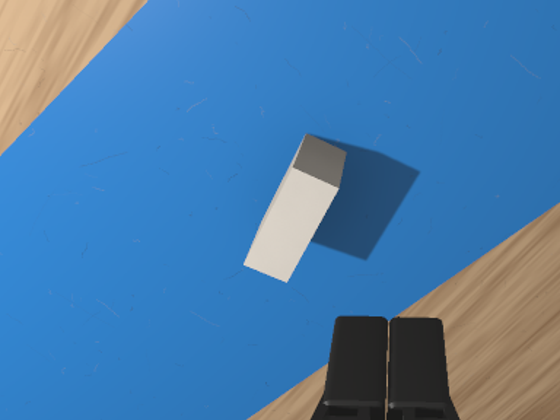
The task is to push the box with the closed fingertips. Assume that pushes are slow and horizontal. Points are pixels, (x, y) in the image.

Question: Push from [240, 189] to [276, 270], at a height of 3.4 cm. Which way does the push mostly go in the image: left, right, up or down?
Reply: down

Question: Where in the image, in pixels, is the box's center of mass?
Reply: [296, 206]

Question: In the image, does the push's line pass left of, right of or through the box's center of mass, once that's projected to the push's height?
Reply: Left of it

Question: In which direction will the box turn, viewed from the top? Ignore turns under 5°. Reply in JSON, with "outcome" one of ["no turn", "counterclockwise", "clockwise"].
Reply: {"outcome": "counterclockwise"}
